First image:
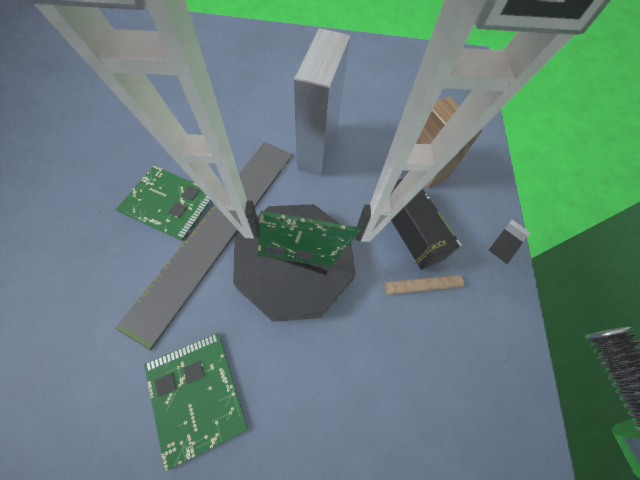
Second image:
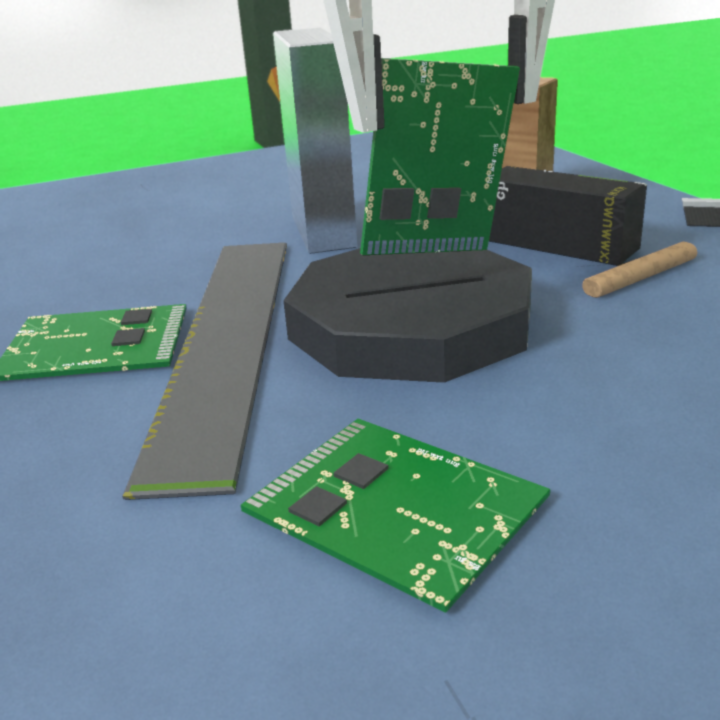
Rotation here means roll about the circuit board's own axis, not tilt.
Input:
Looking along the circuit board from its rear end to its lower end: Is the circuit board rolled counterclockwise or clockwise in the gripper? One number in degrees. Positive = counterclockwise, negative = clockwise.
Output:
-4
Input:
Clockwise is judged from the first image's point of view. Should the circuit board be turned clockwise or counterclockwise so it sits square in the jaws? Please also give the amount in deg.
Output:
4° counterclockwise
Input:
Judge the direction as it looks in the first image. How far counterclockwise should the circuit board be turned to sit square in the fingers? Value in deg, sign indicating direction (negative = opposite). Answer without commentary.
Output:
+4
